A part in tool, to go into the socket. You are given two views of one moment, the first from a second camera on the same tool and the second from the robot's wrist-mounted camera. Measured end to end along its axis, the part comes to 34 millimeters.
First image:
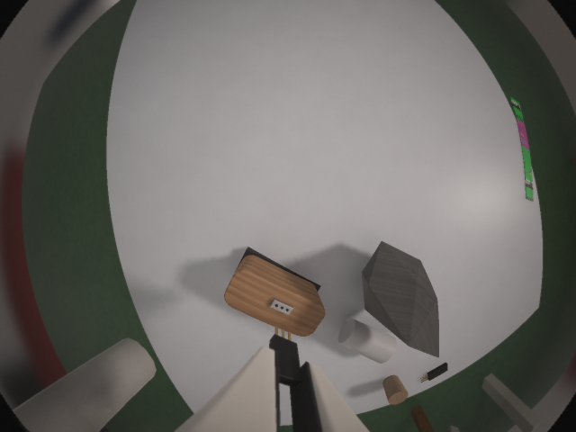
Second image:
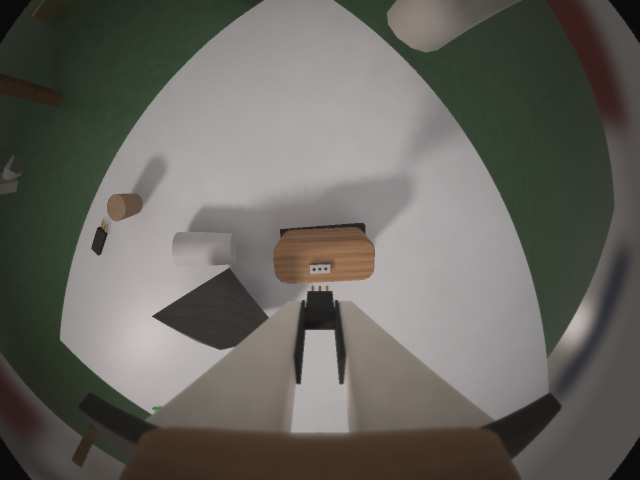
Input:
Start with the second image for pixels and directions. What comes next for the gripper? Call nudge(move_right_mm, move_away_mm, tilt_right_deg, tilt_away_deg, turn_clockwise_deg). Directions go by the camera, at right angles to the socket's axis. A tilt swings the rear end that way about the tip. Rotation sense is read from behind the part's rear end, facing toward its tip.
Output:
nudge(0.0, -0.1, 0, 0, -3)
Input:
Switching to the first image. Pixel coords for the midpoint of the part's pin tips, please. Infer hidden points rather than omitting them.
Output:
(282, 330)
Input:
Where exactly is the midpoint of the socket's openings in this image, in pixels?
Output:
(281, 308)
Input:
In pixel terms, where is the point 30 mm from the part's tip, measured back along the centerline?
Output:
(284, 374)
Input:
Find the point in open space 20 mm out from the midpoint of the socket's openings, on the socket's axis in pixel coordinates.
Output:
(282, 326)
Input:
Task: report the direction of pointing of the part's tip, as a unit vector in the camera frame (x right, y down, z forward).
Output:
[-0.04, -0.07, 1.00]
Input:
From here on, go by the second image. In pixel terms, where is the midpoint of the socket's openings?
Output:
(319, 269)
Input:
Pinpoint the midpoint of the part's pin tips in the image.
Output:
(319, 286)
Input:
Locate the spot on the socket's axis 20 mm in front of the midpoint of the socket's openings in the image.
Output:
(319, 283)
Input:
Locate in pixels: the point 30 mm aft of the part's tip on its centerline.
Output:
(319, 320)
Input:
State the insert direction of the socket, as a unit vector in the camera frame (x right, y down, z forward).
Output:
[0.00, -0.25, 0.97]
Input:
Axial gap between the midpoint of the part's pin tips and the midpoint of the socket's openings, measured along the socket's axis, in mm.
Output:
23.5 mm
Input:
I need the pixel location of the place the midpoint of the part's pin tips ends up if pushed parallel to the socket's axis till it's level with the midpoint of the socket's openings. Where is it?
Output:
(319, 269)
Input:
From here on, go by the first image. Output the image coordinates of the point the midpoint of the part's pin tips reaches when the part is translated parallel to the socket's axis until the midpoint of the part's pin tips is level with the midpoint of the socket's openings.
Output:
(281, 307)
